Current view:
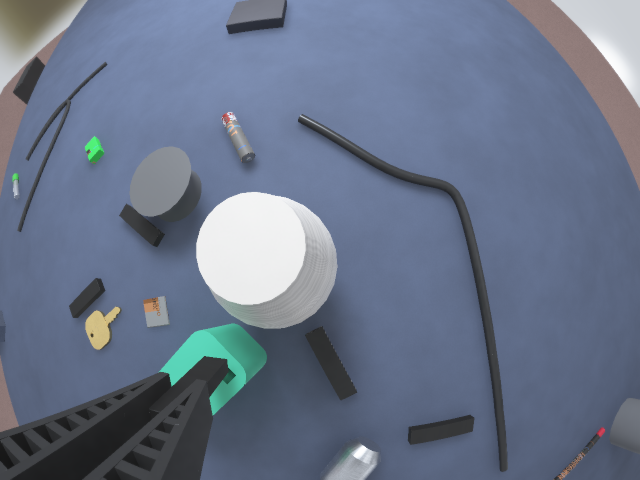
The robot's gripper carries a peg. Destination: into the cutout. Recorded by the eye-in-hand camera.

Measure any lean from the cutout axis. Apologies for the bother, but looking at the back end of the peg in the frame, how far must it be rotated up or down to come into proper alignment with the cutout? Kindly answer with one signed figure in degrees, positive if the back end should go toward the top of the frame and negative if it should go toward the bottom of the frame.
+12.5°
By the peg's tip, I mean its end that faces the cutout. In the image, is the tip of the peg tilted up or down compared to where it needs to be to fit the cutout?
up
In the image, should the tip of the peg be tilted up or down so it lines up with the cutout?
down
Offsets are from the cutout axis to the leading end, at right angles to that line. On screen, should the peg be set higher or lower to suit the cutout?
lower
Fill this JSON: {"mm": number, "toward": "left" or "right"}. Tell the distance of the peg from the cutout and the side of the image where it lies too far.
{"mm": 1.2, "toward": "left"}
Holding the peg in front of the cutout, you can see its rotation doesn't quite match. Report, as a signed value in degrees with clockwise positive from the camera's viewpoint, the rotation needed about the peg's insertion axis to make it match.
+41.9 degrees
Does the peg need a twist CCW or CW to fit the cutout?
It needs a 41.9° twist CW.
